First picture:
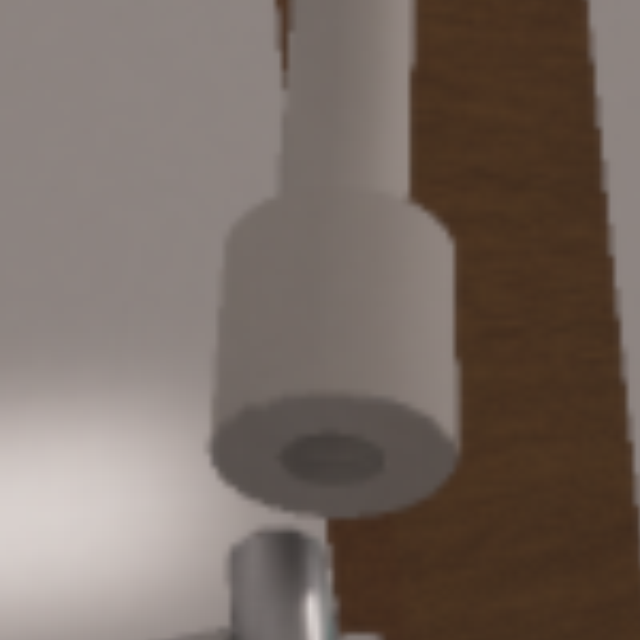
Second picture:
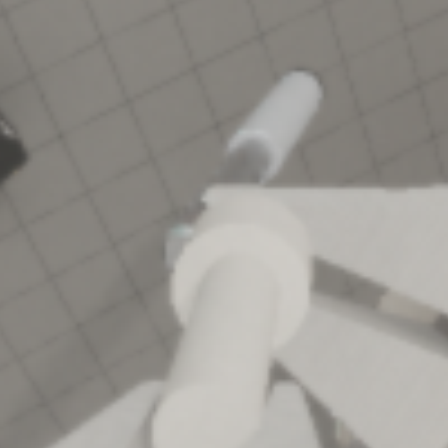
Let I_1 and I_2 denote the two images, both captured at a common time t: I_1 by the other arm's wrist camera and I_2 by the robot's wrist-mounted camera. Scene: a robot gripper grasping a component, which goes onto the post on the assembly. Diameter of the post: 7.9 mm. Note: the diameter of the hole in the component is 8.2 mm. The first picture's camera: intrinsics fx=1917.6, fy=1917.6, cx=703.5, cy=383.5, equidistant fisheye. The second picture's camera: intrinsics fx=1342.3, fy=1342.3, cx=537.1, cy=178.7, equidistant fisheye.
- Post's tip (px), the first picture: x=274, y=547
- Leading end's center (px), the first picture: x=332, y=460
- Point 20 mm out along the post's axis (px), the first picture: x=258, y=350
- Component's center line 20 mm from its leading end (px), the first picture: x=340, y=249
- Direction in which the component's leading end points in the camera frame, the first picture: [0.07, 0.85, -0.53]
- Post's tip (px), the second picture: x=183, y=252
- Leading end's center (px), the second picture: x=249, y=255
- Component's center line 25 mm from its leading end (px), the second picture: x=237, y=303
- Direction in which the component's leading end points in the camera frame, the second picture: [-0.14, -0.20, 0.97]
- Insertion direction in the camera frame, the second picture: [-0.02, -0.27, 0.96]
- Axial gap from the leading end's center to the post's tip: 1.5 mm
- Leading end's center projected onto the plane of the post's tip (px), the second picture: x=250, y=252
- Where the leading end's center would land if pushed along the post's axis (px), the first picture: x=334, y=476

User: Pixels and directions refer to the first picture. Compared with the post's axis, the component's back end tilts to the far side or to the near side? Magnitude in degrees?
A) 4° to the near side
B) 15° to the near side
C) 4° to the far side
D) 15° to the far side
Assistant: A

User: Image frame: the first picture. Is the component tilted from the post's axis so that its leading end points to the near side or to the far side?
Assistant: Far side

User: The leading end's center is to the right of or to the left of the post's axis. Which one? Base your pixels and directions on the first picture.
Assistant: Right

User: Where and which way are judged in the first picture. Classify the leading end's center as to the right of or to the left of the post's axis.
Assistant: Right

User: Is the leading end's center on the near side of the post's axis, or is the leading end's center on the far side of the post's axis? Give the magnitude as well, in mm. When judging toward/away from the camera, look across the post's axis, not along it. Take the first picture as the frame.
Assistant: 9.3 mm to the near side

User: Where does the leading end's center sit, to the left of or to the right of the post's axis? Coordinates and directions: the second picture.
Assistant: Right

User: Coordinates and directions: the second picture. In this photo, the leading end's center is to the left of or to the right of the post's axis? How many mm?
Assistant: 10.6 mm right
